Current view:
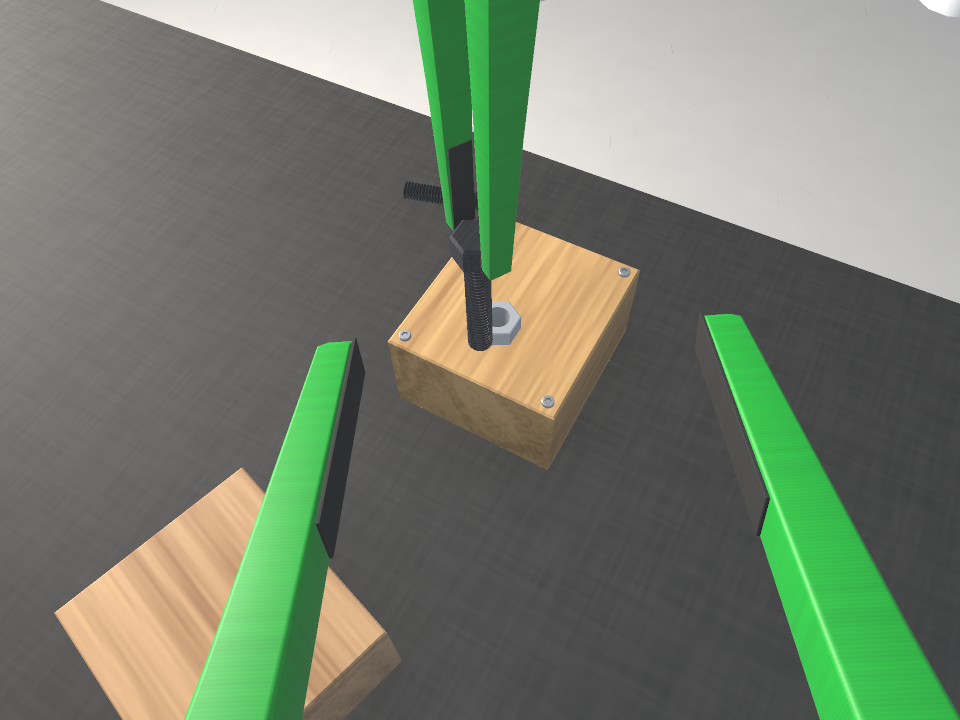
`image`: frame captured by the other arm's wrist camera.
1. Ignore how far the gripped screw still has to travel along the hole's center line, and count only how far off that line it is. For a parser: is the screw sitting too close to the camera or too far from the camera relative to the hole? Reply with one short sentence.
It is too close to the camera.

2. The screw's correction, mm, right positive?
7.3 mm
